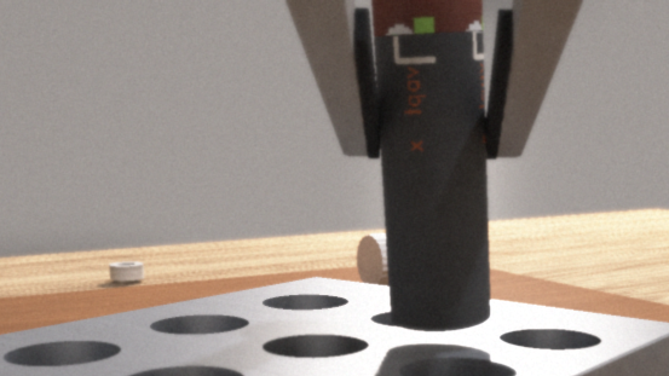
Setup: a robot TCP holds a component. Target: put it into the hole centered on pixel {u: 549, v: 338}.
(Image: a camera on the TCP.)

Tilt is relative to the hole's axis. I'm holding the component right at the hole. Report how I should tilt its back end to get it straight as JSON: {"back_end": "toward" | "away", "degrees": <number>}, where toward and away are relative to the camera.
{"back_end": "away", "degrees": 4.6}
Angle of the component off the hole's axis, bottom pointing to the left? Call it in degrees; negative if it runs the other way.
-2.8
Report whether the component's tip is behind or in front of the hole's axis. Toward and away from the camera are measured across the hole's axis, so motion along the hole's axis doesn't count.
In front
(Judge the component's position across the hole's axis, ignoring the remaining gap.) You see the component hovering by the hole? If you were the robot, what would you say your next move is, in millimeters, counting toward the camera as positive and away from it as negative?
-4 mm
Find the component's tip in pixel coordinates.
[440, 319]
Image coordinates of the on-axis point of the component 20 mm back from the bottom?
[434, 178]
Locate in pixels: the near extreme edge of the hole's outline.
[552, 350]
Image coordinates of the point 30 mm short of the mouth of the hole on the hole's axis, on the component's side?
[557, 128]
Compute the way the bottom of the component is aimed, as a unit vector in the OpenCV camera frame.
[0.05, 0.95, 0.30]
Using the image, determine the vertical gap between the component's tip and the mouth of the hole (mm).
3 mm
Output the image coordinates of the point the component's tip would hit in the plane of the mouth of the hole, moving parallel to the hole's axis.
[440, 342]
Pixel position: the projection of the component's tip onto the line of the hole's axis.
[550, 316]
